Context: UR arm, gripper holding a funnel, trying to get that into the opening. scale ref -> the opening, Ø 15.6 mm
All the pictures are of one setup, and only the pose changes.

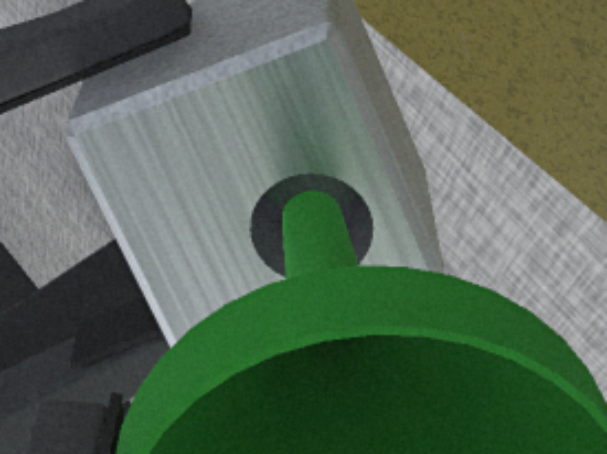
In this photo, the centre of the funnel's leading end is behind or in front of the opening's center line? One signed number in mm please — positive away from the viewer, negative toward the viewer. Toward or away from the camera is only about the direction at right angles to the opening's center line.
-1.8
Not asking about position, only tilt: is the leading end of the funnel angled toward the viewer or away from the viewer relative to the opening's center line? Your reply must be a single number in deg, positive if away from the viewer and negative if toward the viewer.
0.0
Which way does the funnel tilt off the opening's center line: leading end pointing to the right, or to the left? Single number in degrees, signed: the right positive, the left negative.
-4.6
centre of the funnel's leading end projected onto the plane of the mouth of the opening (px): (311, 216)

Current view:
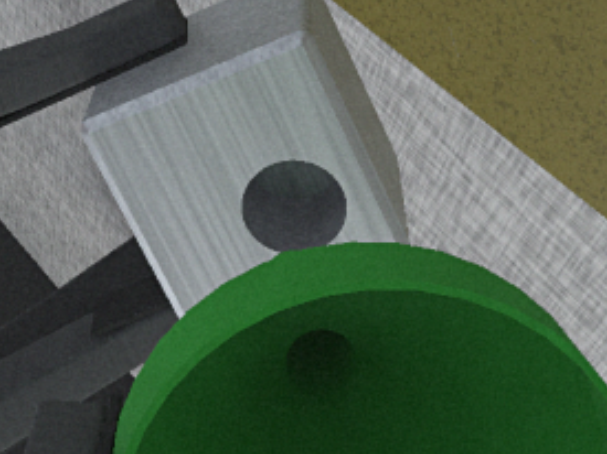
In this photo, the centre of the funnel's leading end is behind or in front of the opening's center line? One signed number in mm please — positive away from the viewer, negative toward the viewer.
-4.6
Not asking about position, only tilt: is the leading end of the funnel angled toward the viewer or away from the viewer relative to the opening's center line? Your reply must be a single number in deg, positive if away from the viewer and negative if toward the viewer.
9.5
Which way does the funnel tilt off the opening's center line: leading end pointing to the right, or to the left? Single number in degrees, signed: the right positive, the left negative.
-6.7
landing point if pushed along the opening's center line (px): (294, 180)

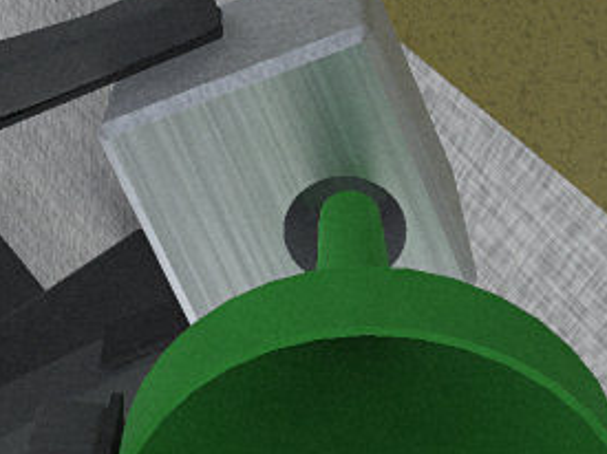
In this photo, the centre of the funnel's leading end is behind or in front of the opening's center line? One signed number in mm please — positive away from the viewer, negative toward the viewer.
-2.6
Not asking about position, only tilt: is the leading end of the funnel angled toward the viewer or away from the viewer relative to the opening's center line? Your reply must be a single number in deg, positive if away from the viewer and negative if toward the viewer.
0.0
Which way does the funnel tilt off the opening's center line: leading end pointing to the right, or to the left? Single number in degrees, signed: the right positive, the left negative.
0.0
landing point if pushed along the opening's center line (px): (349, 213)

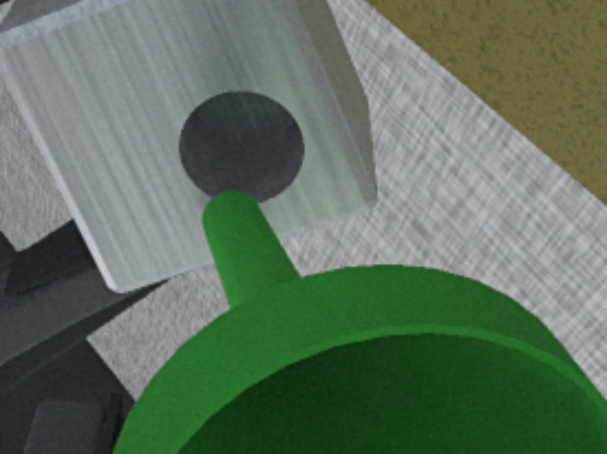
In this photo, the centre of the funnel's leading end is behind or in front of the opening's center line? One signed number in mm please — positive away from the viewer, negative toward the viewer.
9.2
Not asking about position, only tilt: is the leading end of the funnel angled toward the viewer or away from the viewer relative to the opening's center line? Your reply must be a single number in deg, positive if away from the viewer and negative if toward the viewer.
1.9
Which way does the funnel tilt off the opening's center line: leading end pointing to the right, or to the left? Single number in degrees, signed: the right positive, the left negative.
-14.3
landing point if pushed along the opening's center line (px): (231, 213)

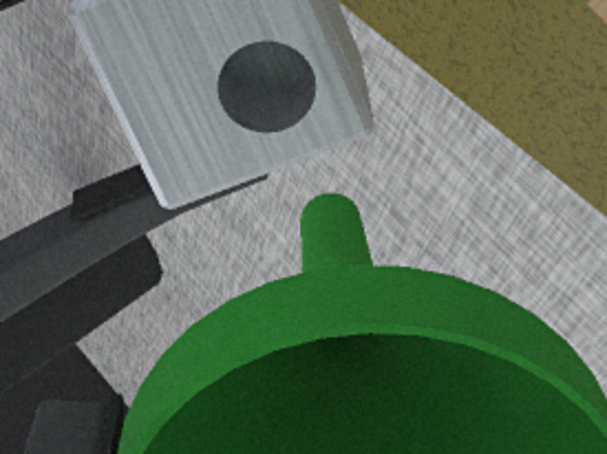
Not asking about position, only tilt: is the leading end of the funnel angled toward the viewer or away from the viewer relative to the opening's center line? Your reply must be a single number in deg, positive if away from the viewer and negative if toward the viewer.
-0.2
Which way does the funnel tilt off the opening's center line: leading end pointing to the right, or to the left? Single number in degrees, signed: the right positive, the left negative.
-0.8
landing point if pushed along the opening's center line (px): (317, 85)
